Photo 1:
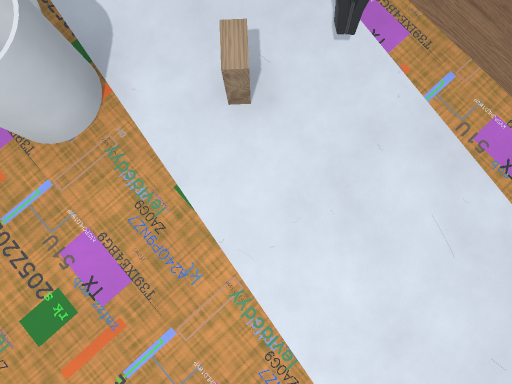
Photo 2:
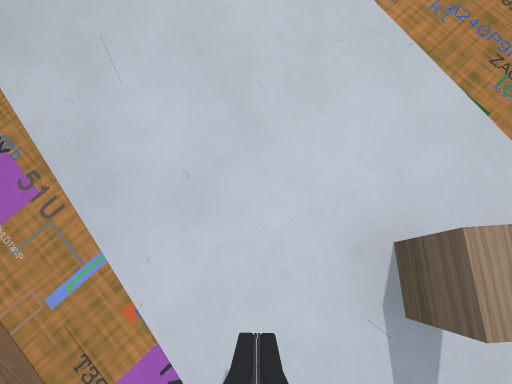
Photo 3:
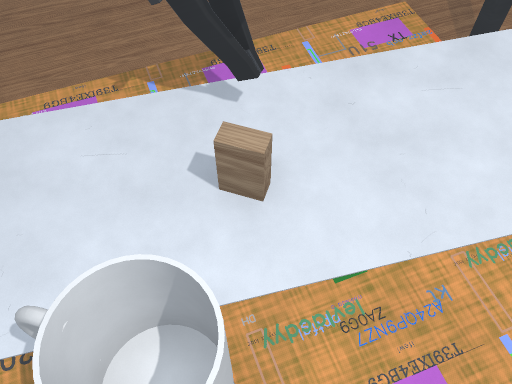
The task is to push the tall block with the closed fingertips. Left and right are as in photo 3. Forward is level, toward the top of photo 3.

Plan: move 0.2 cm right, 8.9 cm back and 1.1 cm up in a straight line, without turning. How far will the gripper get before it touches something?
About 7.7 cm
